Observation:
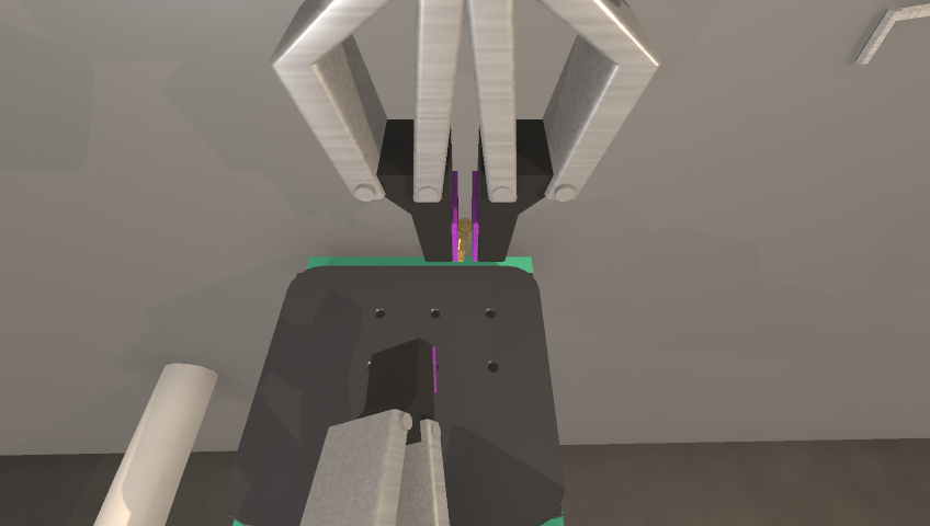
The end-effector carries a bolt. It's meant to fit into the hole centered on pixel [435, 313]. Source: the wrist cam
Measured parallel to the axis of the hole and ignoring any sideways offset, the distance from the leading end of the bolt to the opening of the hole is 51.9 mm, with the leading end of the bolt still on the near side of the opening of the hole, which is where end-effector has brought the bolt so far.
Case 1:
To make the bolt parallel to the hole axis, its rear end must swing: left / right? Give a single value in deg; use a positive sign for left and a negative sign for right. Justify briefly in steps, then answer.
Leading end at x=460, y=258
20 mm back along its center line: x=464, y=229
If it were straight, that would be at x=459, y=221
The difference has a component of 4.0 px right
At about 3.15 px/mm, that's 4.0 / 3.15 = 1.3 mm
Its rear end leans asin(1.3 / 20) = 4° that way, so its leading end points left
Answer: 4
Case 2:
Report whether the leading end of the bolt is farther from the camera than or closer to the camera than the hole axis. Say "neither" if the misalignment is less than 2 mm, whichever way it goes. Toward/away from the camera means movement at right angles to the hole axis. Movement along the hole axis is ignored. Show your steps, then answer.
Leading end at x=460, y=258, hole at x=435, y=313
Gap along the axis ≈ 51.9 mm
Pushed straight in, it lands at x=461, y=325
Its miss has a component of 13.9 px closer to the camera
Scale that way ≈ 1.9 px/mm
Offset = 13.9 / 1.9 = 7.3 mm
Answer: Closer
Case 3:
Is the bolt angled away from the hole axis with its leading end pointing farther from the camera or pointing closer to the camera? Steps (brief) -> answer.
If it were straight, the bolt would be seen about 37° from end-on
It's seen about 28° from end-on
Its rear end leans 37 - 28 = 9° closer to the camera, so its leading end points farther from the camera
Answer: Farther
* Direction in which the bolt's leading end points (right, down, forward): [-0.08, 0.45, 0.89]
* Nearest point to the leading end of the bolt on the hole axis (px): x=426, y=245
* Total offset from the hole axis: 13.9 mm
